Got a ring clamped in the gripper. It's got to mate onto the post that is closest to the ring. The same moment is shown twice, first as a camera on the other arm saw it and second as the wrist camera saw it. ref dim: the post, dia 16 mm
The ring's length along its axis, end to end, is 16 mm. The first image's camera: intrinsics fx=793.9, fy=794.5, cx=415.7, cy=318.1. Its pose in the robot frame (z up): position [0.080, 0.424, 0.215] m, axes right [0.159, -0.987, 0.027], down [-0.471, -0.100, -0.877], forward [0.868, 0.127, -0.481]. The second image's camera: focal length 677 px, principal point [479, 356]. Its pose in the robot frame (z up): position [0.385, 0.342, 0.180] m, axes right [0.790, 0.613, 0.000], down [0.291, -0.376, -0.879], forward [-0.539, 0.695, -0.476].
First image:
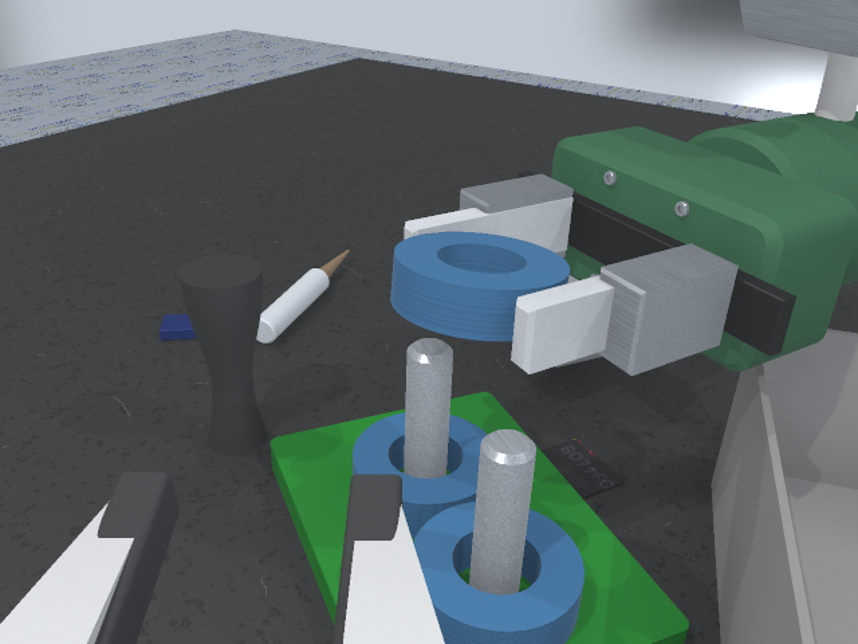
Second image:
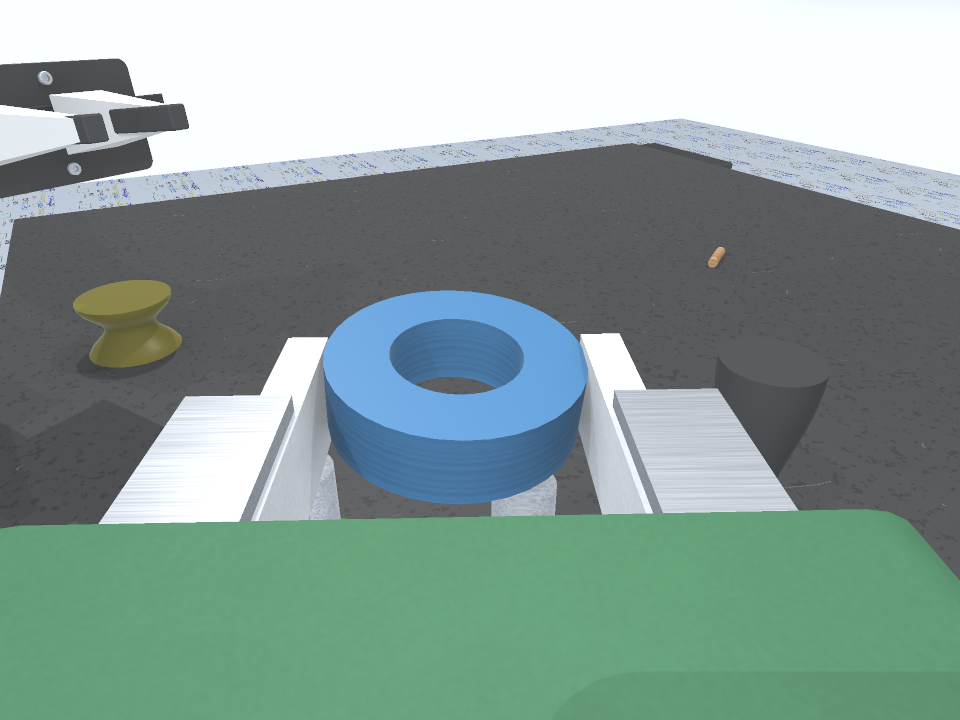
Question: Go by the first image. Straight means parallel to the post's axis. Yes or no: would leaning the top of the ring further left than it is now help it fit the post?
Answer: yes
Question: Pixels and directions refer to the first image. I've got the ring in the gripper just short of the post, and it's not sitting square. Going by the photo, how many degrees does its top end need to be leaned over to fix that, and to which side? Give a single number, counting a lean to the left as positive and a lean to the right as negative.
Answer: 3°
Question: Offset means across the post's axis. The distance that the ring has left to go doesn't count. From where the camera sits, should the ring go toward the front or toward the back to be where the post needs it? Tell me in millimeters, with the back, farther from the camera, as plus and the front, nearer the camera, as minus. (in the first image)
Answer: +10.7 mm
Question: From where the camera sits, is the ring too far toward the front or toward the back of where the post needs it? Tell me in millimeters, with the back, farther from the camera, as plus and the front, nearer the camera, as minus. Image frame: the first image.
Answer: -10.7 mm
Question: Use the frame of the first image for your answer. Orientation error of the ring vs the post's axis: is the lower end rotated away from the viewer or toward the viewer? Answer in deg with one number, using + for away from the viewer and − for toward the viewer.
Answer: -6
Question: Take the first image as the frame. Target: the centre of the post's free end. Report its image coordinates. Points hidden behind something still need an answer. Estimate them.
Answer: [430, 346]
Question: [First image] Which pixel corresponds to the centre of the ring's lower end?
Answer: [475, 305]
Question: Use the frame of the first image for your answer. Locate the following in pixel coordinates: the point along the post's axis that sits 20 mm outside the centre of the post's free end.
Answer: [432, 294]
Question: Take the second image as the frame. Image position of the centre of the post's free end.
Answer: [524, 476]
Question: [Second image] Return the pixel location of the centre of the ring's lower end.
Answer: [453, 413]
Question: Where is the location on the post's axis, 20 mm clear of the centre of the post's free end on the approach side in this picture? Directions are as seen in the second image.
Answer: [527, 407]
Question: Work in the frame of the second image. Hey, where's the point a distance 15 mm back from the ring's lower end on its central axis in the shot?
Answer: [456, 357]
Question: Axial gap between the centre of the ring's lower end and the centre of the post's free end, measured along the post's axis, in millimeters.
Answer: 22.4 mm
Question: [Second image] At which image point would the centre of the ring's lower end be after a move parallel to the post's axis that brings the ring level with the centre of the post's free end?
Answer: [455, 493]
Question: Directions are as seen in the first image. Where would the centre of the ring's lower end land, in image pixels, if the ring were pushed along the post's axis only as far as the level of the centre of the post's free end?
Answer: [471, 365]
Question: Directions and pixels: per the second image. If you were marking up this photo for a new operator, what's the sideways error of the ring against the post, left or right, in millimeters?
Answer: Left, 16.5 mm
